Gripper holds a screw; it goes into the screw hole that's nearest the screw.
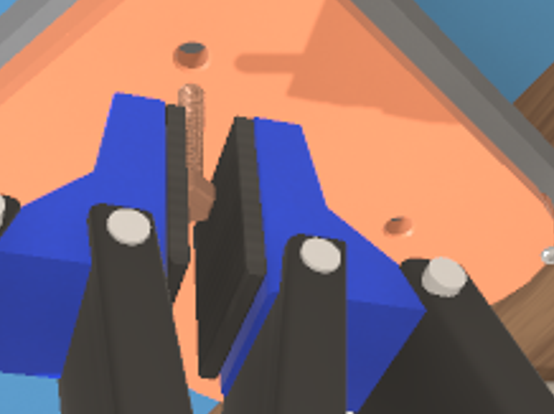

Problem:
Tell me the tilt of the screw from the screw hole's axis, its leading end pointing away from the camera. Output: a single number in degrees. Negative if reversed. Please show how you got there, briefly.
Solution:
If it were straight, the screw would be seen about 41° from end-on
It's seen about 36° from end-on
Its tail end leans 41 - 36 = 5° closer to the camera, so its leading end points farther from the camera
Answer: 5

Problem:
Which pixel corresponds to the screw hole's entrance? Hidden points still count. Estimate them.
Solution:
[192, 57]

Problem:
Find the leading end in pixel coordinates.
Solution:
[191, 93]

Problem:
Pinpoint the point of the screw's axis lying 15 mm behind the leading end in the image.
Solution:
[188, 160]

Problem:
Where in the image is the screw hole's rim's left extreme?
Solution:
[175, 58]

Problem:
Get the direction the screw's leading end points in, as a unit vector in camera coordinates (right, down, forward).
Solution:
[0.00, -0.72, 0.69]

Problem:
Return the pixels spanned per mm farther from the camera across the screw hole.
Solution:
5.4

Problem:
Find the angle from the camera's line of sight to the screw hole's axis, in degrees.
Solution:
39 degrees

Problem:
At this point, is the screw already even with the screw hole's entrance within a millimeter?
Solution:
No

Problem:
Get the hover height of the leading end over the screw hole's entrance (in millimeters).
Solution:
7.5 mm

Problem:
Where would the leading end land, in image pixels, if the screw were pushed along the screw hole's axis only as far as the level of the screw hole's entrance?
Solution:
[189, 60]
